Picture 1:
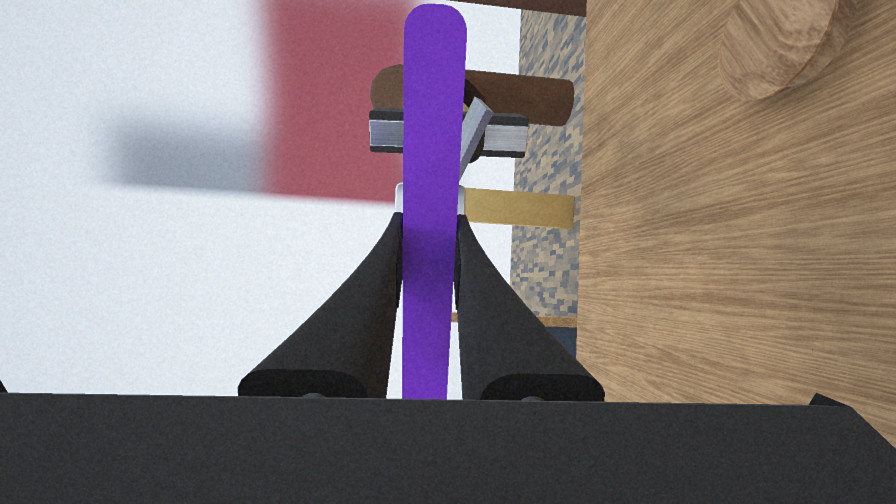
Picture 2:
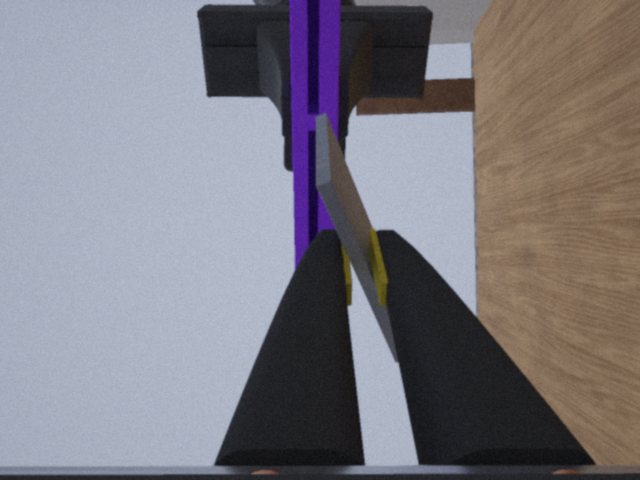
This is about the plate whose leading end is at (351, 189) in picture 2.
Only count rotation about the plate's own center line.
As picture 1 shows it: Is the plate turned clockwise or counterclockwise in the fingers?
clockwise

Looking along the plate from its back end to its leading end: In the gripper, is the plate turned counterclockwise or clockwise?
counterclockwise

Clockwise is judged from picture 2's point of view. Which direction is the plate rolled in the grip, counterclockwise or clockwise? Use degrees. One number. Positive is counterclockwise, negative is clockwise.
22.8

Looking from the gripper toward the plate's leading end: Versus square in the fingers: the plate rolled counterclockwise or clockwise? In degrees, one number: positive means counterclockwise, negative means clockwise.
22.8
